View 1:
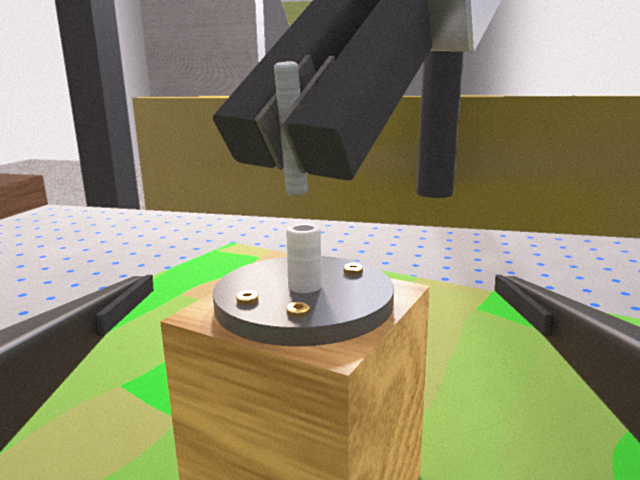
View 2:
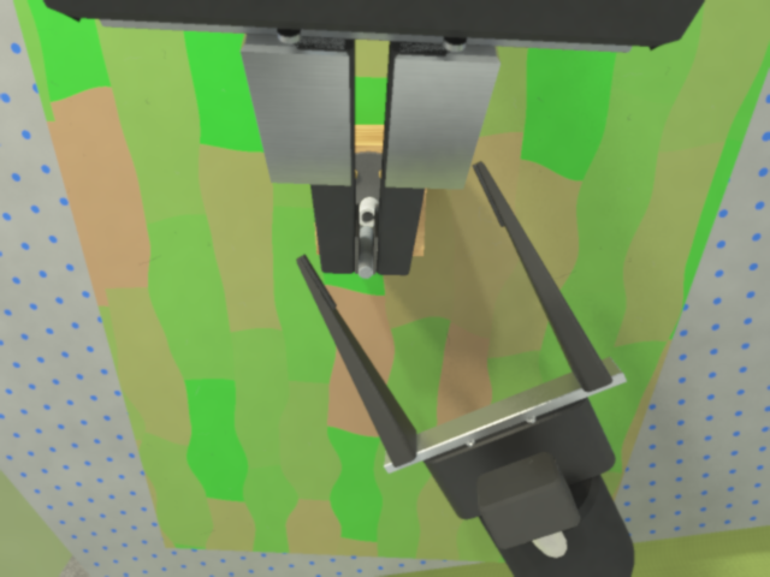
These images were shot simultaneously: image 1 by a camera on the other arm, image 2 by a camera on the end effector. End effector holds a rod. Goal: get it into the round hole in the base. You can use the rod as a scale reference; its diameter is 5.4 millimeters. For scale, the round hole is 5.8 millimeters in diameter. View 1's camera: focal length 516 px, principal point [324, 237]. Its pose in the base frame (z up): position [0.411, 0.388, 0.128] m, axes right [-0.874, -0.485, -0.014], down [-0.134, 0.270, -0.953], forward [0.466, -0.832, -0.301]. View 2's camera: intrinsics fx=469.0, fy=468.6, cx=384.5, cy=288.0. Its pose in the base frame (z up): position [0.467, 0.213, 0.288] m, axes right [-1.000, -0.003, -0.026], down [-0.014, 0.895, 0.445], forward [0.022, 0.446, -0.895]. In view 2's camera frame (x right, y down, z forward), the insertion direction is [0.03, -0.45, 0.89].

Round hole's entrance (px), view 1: [303, 228]
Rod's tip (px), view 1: [297, 192]
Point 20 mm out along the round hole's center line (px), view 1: [301, 151]
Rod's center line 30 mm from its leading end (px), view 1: [286, 69]
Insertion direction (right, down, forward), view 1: [0.01, 0.95, 0.30]
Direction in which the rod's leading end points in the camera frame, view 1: [0.06, 0.88, 0.46]
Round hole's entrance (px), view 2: [367, 217]
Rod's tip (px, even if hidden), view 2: [366, 231]
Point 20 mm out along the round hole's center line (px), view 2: [364, 233]
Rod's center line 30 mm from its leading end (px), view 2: [365, 271]
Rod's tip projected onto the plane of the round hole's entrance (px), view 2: [367, 223]
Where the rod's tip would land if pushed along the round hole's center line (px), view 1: [298, 230]
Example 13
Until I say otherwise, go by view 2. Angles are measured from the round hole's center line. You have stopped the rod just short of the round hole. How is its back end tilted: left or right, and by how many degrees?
Right, 5°
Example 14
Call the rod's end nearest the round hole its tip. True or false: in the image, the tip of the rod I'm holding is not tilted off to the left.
False
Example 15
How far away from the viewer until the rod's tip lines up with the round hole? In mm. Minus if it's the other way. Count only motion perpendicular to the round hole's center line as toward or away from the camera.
-2.5
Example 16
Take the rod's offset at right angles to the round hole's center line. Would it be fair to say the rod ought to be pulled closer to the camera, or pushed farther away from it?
pulled
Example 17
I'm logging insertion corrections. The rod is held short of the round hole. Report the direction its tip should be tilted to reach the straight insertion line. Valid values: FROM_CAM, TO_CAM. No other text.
FROM_CAM
